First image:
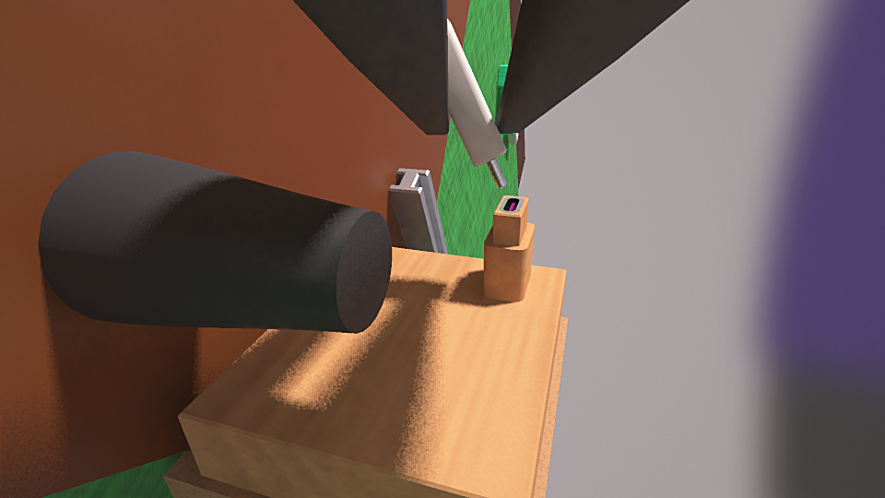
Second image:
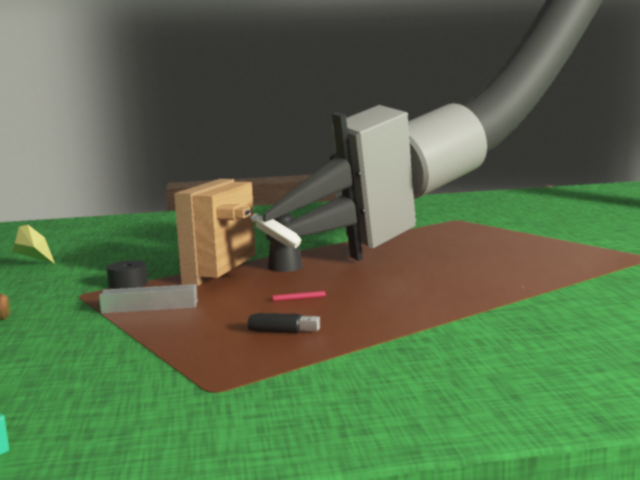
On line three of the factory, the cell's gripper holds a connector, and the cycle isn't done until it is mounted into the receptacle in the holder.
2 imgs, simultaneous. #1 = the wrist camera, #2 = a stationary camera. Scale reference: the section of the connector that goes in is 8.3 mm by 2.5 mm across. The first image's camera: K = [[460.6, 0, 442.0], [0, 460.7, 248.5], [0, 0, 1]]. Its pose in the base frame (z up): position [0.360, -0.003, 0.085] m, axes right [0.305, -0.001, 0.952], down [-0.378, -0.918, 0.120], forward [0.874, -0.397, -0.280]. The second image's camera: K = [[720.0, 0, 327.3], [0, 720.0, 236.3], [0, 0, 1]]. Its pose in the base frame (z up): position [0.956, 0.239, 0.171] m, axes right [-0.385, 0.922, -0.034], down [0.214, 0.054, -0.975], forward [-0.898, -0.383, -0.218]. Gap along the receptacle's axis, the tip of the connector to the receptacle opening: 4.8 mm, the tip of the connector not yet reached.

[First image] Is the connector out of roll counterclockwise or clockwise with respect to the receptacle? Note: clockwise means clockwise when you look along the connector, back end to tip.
counterclockwise

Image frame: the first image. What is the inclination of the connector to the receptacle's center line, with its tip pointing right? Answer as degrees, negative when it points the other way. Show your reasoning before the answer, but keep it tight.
Tip at [502, 185]
20 mm back along its center line: [467, 107]
If it were straight, that would be at [505, 99]
The difference has a component of 38.7 px left
At about 4.39 px/mm, that's 38.7 / 4.39 = 8.8 mm
Its back end leans asin(8.8 / 20) = 26° that way, so its tip points right
Answer: 26

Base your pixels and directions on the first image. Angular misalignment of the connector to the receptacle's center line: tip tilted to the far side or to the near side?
near side

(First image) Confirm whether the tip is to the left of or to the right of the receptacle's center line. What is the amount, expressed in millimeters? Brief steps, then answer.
Tip at [502, 185], receptacle at [511, 204]
Gap along the axis ≈ 4.8 mm
Pushed straight in, it lands at [501, 203]
Its miss has a component of 10.1 px left
Scale that way ≈ 4.09 px/mm
Offset = 10.1 / 4.09 = 2.5 mm
Answer: 2.5 mm left

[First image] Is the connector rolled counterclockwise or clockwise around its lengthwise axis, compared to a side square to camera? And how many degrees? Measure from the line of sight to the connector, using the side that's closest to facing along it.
1° counterclockwise
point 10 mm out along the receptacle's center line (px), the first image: [513, 165]
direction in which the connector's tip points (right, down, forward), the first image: [0.44, 0.88, 0.20]
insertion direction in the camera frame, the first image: [0.02, 0.89, 0.46]
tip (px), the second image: [252, 215]
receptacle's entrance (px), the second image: [247, 212]
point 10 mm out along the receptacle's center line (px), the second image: [258, 212]
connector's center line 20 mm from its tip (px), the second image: [273, 228]
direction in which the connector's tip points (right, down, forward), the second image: [-0.82, -0.50, 0.26]
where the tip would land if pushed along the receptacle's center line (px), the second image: [247, 215]

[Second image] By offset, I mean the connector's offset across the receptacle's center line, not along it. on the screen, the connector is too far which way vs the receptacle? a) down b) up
a
